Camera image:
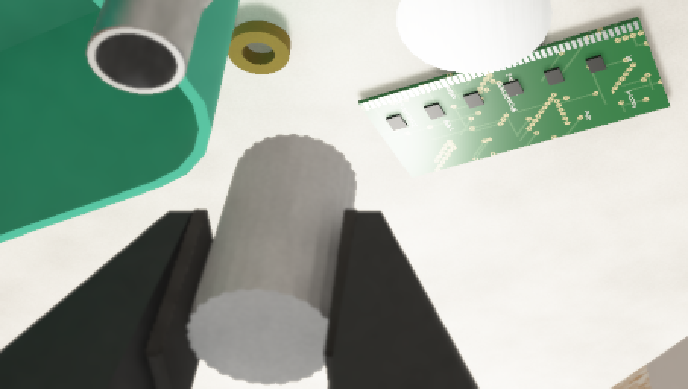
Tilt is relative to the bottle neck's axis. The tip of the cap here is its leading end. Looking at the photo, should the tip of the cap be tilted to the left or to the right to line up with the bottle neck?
To the left.
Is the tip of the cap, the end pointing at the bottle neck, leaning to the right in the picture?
Yes
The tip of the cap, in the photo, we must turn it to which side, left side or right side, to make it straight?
left
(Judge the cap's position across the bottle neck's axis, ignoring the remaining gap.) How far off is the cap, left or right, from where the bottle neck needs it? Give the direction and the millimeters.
28 mm right
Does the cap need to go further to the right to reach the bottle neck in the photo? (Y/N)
N
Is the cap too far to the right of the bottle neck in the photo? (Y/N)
Y
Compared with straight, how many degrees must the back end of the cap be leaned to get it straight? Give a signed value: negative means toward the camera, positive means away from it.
+10°
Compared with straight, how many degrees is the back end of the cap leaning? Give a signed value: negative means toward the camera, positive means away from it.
-10°
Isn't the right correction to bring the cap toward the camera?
Yes
